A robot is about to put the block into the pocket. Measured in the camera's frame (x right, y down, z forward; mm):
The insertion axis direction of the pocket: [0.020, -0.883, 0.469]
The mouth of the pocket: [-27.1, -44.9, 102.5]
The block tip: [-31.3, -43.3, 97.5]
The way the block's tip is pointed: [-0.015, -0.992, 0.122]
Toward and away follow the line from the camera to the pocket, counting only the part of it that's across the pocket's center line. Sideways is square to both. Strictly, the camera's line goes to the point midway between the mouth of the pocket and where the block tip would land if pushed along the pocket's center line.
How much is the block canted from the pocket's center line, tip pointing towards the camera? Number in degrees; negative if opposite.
+18
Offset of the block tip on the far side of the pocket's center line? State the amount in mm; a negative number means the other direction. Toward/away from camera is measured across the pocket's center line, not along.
-1.6
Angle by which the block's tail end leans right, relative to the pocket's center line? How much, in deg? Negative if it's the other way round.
+10
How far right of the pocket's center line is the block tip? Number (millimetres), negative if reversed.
-5.2
